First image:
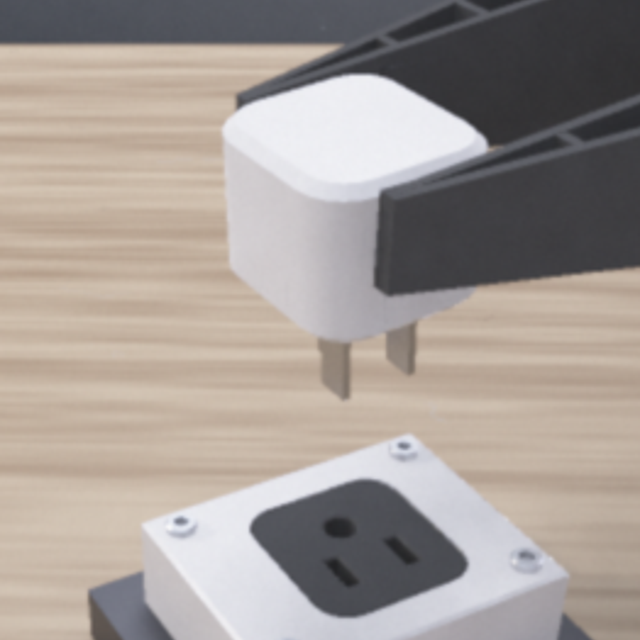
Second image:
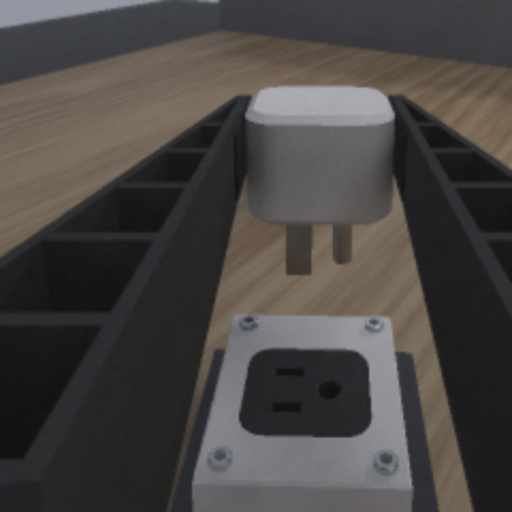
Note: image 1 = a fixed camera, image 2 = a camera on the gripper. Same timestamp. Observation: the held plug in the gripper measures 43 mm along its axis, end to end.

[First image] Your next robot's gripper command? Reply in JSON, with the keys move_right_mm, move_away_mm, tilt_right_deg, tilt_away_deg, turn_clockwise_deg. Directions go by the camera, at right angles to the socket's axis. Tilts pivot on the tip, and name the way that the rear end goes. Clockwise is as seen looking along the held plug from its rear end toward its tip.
{"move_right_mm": 3.0, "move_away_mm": -1.9, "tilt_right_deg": 3, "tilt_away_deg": 2, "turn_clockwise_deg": 2}
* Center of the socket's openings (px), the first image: (357, 544)
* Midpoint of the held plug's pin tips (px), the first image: (350, 365)
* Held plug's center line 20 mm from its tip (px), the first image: (351, 260)
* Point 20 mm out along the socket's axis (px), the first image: (363, 455)
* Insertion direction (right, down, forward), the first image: [0.01, 0.78, 0.62]
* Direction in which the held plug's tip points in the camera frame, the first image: [0.06, 0.77, 0.64]
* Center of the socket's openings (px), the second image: (306, 388)
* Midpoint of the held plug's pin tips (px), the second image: (319, 261)
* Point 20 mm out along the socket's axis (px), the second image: (306, 322)
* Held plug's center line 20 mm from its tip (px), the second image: (319, 187)
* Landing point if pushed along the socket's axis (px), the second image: (319, 384)
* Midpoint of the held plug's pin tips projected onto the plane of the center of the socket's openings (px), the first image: (340, 536)
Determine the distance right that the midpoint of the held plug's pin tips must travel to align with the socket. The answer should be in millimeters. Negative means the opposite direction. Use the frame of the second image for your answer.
-3.4
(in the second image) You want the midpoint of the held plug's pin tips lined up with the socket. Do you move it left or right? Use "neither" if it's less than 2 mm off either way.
Left
